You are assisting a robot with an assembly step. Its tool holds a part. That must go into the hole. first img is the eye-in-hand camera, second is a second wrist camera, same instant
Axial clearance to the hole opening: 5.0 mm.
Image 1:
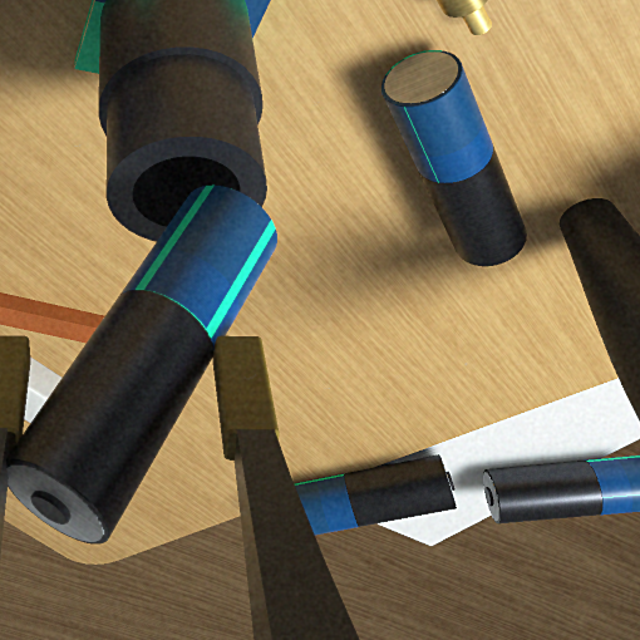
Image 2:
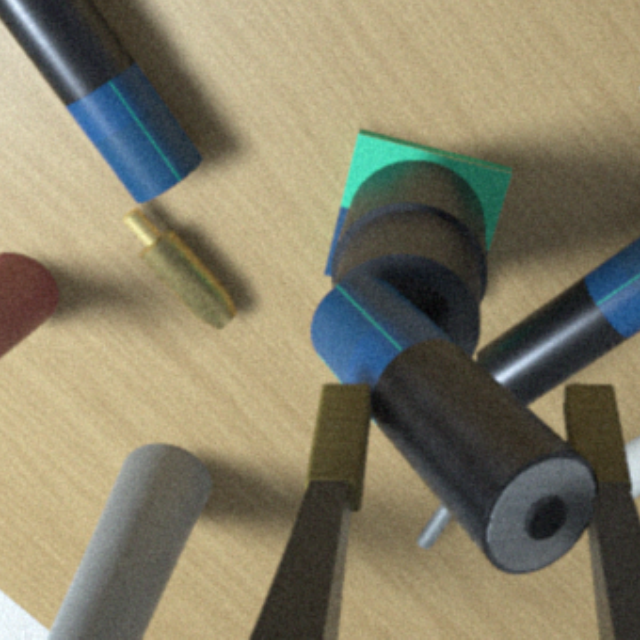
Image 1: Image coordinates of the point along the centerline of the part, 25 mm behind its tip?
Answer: (177, 307)
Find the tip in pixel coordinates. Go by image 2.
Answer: (356, 321)
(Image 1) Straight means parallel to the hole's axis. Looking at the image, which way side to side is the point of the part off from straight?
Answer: Right
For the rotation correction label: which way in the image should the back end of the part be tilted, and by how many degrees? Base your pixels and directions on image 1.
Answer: Right, 29°
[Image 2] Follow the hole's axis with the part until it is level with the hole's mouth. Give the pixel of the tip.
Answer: (359, 311)
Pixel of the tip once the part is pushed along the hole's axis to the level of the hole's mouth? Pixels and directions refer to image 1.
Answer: (228, 205)
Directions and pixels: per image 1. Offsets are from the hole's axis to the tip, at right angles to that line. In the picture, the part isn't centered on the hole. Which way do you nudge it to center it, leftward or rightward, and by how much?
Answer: Leftward, 8.7 mm
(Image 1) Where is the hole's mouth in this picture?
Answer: (186, 194)
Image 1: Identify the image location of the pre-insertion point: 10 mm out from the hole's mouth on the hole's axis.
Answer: (188, 230)
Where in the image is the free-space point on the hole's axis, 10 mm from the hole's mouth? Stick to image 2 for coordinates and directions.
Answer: (399, 348)
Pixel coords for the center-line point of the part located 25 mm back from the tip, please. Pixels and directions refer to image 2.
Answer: (409, 376)
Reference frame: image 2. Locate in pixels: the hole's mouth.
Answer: (402, 325)
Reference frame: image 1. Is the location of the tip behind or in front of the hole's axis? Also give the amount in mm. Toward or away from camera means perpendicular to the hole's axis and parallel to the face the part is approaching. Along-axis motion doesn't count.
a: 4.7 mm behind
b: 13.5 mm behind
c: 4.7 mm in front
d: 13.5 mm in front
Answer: a
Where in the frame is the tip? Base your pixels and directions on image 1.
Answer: (231, 222)
